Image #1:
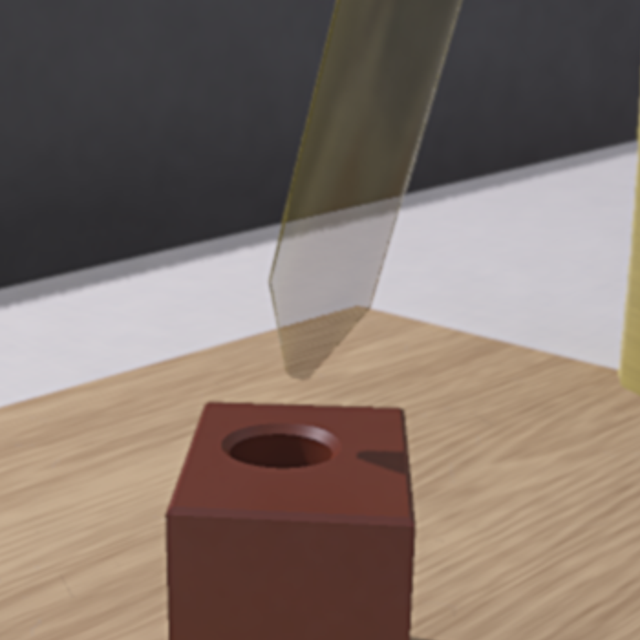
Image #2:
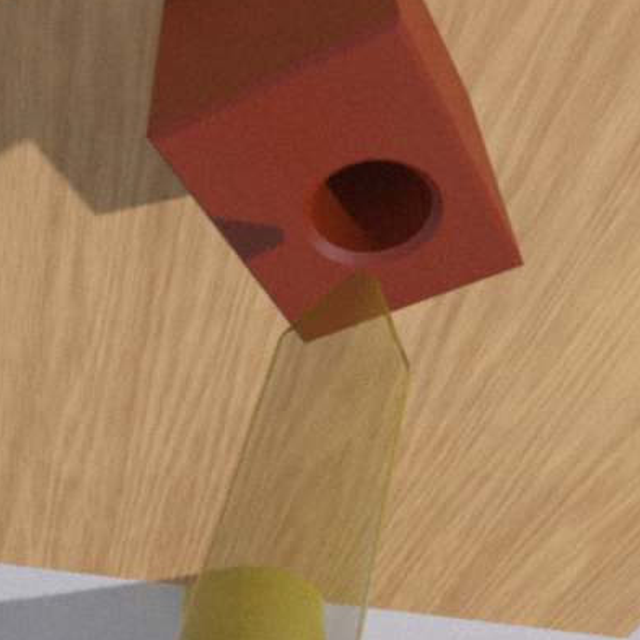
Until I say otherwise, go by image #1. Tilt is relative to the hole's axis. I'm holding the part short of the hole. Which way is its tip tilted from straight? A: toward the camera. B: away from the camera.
B
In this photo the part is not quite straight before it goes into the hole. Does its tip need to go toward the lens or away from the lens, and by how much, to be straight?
Toward the lens, 9°
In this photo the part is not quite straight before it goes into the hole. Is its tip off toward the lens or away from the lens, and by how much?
Away from the lens, 9°
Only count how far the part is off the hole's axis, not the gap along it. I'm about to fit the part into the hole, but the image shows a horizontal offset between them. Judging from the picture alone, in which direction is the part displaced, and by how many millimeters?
Right, 3.7 mm.
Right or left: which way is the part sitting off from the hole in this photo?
right
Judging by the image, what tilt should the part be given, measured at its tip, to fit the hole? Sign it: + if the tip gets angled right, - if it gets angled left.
13°
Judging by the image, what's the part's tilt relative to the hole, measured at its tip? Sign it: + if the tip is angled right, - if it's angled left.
-13°
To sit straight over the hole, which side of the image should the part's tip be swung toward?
Right
